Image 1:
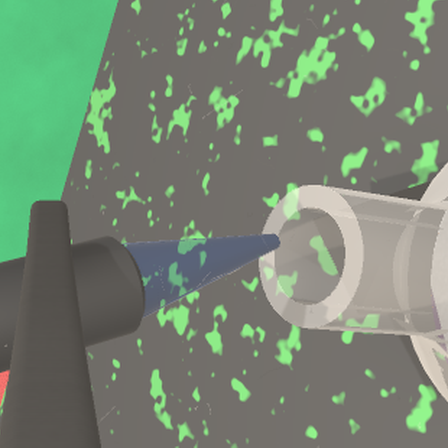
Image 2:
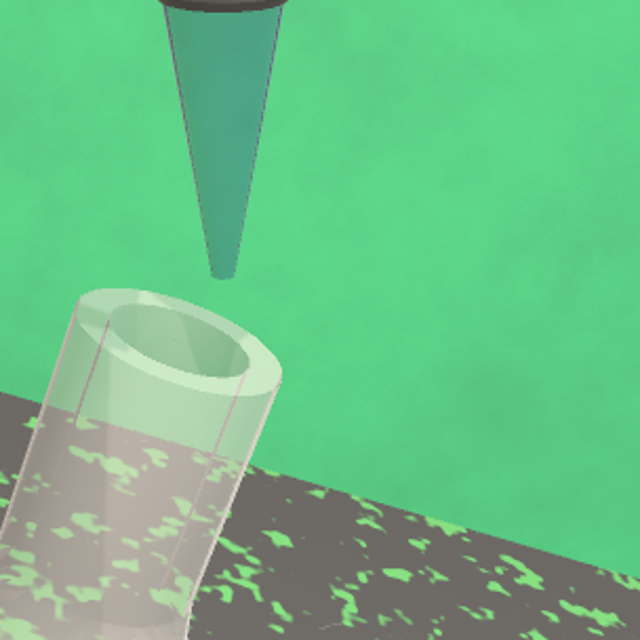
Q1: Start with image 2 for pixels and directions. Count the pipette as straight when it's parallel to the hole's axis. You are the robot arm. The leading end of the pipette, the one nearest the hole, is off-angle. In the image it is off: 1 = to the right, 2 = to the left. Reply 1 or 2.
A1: 1
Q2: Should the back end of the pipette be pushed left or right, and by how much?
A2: Right, 19°
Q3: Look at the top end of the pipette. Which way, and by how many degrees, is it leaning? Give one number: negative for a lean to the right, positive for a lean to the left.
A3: +19°
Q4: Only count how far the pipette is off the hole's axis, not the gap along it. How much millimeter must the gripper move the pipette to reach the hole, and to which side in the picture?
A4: 1.7 mm to the left
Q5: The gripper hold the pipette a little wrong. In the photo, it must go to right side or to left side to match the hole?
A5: Left side
